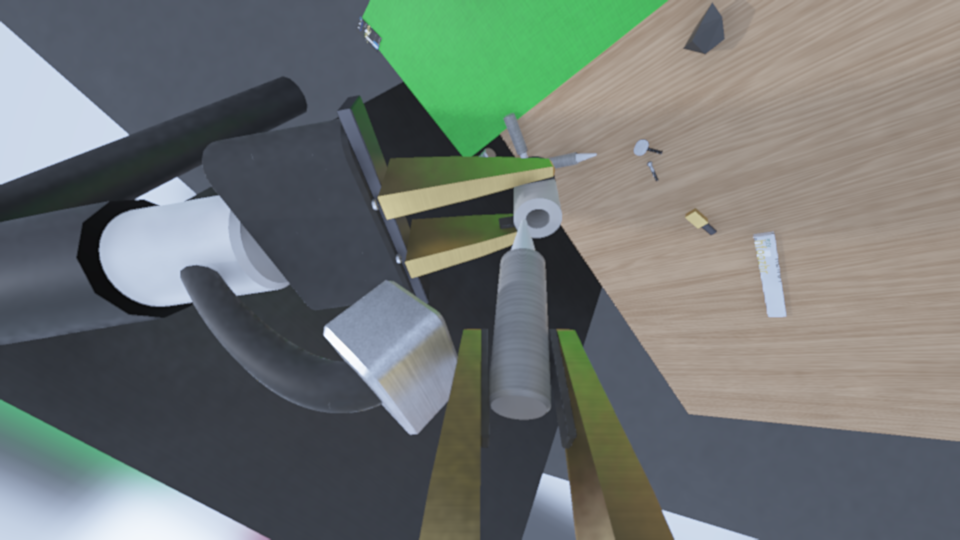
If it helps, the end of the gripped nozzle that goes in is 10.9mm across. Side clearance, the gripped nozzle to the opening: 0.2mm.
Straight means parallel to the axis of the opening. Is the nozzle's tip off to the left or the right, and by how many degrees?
The right, 2°
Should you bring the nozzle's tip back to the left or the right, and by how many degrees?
The left, 2°
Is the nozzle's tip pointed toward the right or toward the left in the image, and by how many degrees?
Toward the right, 2°
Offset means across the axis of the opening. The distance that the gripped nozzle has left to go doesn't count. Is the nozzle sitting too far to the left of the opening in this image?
Yes
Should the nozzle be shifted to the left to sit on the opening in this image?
No
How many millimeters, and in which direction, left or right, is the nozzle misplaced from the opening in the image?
6.1 mm, left
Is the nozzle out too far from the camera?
No
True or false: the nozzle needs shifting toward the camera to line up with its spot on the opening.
False
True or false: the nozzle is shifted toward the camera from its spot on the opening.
True
